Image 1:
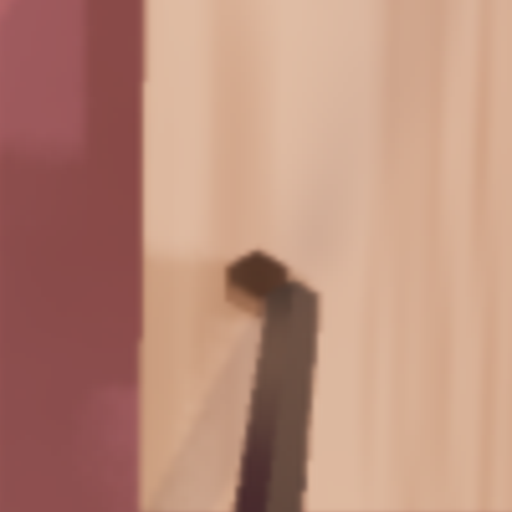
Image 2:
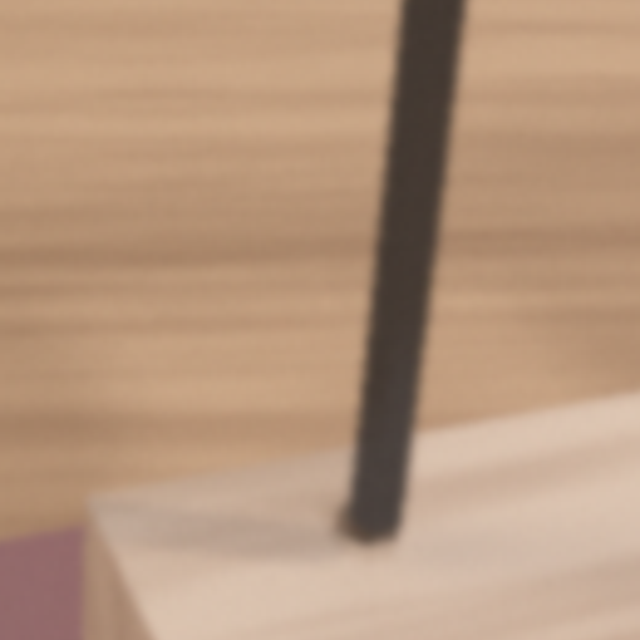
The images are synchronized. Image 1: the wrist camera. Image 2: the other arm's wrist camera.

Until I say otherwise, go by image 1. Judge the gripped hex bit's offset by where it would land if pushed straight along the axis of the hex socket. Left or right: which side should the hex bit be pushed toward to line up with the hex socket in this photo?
left
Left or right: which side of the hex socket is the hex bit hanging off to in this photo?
right
